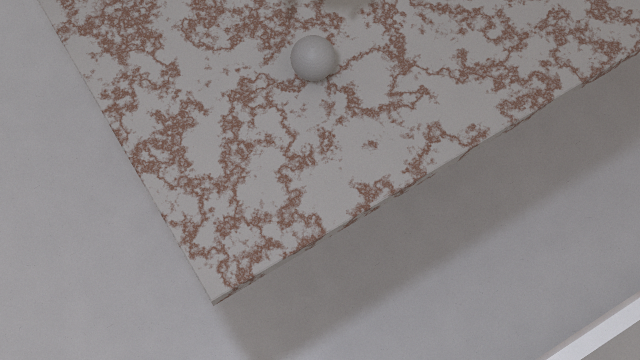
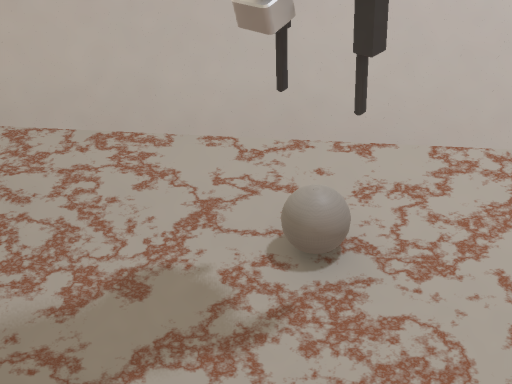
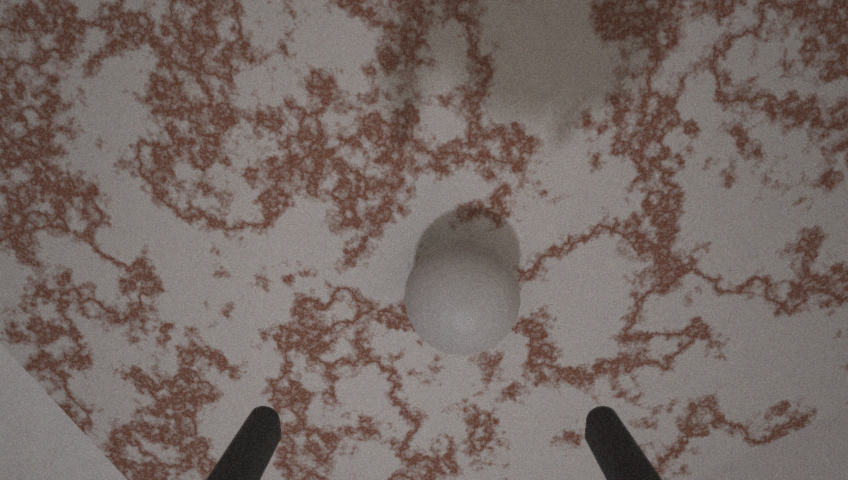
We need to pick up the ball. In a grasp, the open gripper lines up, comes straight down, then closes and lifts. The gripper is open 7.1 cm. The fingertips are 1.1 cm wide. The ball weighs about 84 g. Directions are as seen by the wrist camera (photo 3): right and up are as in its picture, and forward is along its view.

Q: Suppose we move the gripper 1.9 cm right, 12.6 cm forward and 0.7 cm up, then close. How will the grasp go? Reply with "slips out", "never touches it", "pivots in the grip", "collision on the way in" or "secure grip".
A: secure grip
